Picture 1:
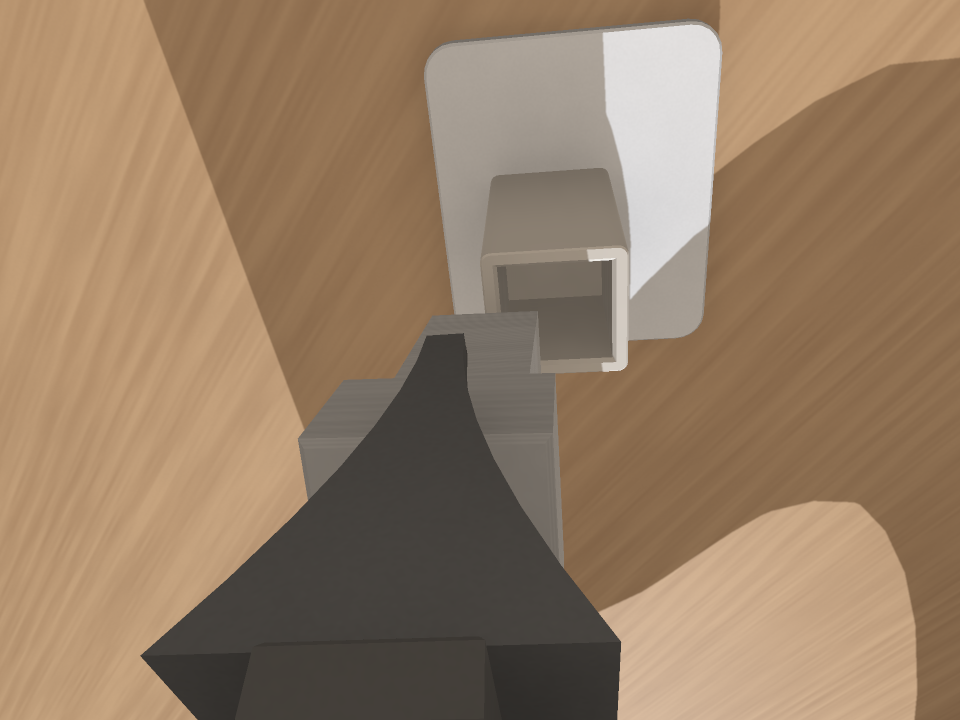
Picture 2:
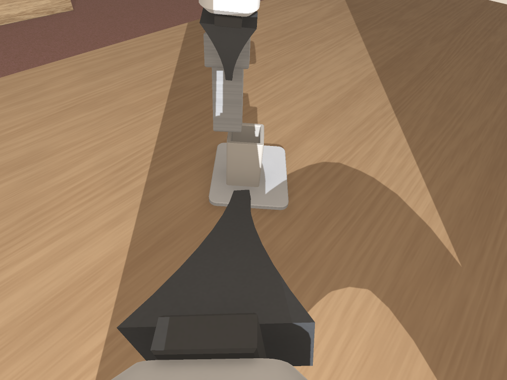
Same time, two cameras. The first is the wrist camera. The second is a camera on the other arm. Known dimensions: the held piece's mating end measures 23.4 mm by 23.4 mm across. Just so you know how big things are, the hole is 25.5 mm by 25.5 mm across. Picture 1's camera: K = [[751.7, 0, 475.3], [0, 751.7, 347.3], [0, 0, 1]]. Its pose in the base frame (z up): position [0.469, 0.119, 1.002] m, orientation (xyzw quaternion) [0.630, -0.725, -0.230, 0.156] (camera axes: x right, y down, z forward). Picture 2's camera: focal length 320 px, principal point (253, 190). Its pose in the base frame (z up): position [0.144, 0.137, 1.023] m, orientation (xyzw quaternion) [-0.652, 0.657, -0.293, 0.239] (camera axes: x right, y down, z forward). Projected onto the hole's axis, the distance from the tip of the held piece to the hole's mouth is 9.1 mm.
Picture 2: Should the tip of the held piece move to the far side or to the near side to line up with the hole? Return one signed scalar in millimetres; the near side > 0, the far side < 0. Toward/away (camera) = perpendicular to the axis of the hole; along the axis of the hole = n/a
-5.3
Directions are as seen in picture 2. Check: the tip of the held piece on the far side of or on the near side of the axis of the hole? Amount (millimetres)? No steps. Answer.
5.3 mm to the near side
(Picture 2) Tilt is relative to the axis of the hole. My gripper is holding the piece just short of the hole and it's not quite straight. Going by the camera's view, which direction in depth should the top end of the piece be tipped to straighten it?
Toward the camera
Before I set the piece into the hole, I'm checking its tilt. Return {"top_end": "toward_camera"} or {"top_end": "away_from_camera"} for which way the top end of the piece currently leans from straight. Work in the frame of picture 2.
{"top_end": "away_from_camera"}
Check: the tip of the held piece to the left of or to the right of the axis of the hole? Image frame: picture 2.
left
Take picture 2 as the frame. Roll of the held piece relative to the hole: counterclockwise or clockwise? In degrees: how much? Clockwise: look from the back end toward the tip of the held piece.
0 degrees
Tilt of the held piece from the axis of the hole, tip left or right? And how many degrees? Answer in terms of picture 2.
1 degree right
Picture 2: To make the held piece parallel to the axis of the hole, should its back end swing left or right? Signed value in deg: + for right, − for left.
1
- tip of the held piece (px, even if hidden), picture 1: (488, 361)
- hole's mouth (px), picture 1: (556, 315)
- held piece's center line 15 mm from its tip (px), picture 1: (481, 385)
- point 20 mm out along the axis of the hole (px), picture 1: (559, 362)
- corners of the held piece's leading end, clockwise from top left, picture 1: (437, 318), (533, 314), (538, 404), (446, 406)
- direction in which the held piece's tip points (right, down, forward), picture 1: [0.11, -0.31, 0.94]
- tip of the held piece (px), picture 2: (228, 127)
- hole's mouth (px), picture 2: (246, 133)
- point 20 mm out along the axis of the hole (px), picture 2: (247, 114)
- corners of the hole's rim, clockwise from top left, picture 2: (233, 124), (260, 126), (259, 142), (230, 140)
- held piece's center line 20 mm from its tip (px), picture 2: (228, 104)
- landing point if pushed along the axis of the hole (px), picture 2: (228, 135)
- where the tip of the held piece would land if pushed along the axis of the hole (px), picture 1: (490, 340)
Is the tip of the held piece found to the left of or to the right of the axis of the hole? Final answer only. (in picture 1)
left
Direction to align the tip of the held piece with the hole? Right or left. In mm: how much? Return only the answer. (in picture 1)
15.2 mm right
